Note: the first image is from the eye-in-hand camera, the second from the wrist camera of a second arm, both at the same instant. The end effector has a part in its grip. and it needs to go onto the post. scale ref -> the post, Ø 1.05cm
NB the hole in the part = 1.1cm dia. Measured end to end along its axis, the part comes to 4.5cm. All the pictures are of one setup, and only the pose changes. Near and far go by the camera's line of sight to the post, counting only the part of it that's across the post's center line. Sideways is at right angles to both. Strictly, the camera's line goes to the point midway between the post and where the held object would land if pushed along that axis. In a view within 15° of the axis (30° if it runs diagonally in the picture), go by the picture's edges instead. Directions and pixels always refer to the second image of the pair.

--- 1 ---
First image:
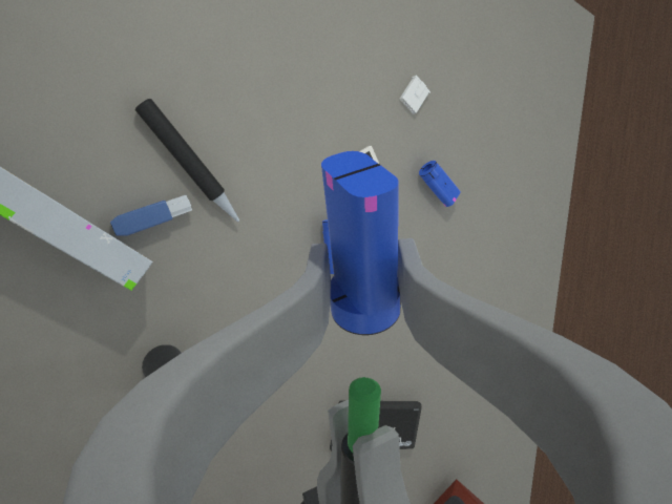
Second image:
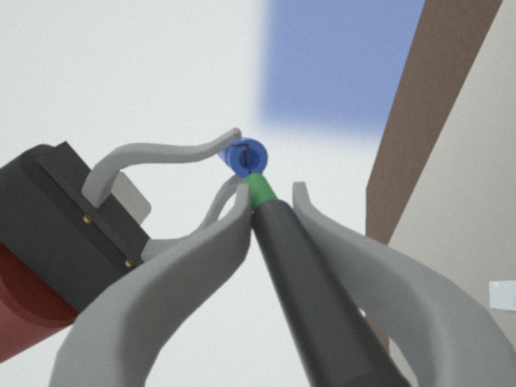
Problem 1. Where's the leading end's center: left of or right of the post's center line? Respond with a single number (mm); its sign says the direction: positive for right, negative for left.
3

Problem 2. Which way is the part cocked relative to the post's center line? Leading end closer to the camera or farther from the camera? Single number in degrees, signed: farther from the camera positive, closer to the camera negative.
-5

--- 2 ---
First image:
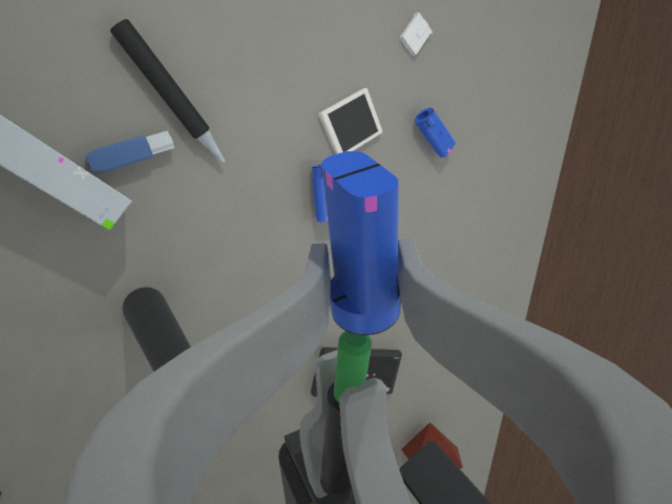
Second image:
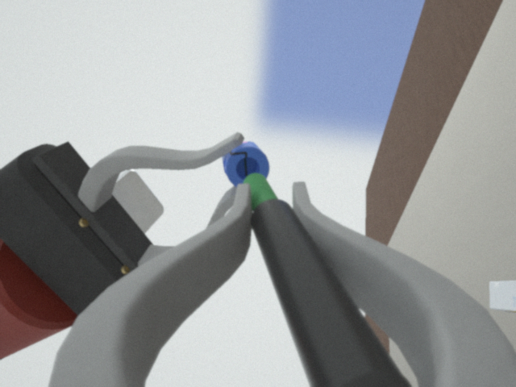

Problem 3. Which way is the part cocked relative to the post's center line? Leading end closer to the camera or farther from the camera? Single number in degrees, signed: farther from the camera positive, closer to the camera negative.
-8

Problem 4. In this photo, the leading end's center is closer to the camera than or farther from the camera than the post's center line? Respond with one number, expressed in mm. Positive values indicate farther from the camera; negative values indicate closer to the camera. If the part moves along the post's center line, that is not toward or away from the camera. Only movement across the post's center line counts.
-2

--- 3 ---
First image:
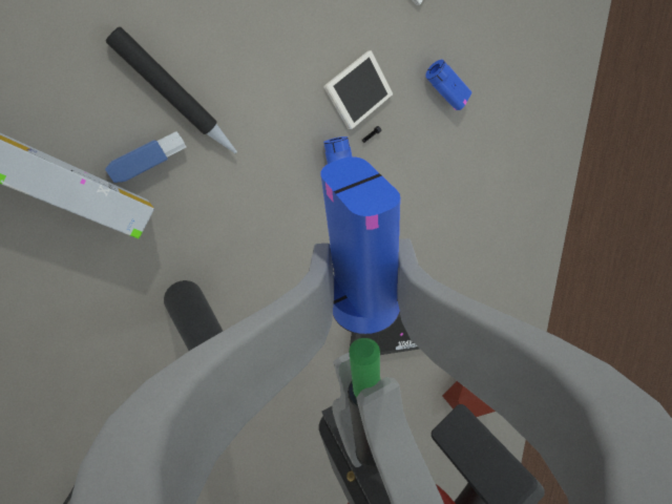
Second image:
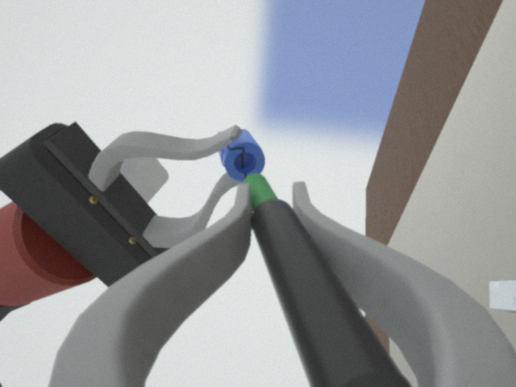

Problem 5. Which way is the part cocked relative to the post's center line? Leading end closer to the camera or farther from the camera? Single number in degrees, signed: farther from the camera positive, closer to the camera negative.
0

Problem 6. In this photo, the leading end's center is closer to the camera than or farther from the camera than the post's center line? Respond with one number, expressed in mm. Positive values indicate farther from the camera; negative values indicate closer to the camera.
-1

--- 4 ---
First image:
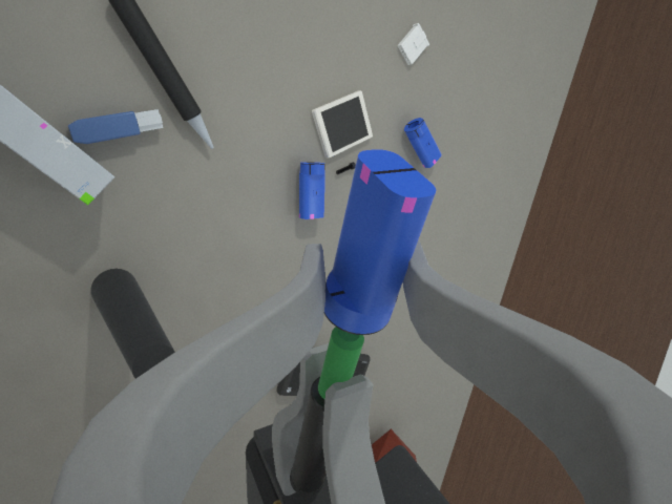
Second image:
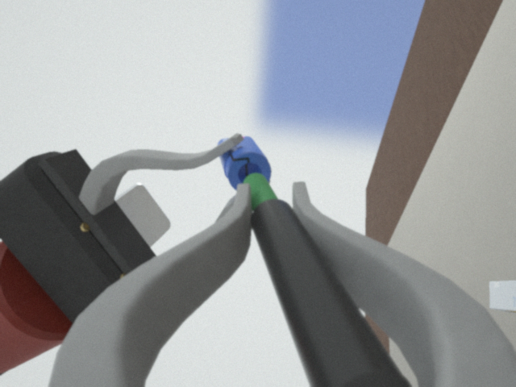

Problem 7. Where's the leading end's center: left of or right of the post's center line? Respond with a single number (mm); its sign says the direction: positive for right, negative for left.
0

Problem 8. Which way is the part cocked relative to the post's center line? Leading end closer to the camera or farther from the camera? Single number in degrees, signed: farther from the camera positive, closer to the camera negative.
0

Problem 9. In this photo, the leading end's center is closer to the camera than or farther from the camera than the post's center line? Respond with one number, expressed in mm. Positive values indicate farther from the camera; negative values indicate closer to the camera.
0
